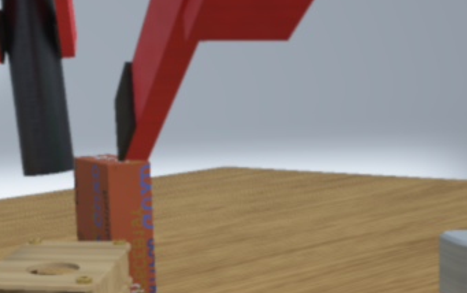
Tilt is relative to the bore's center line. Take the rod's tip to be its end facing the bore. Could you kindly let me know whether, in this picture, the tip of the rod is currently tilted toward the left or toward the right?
The tip is tilted toward the right.
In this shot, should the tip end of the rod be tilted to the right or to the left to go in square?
It should be tilted to the left.
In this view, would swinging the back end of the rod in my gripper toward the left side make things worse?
Yes
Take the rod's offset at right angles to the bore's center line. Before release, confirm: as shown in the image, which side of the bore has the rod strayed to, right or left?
Right
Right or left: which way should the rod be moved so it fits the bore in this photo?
left
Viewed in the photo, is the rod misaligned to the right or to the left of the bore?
Right
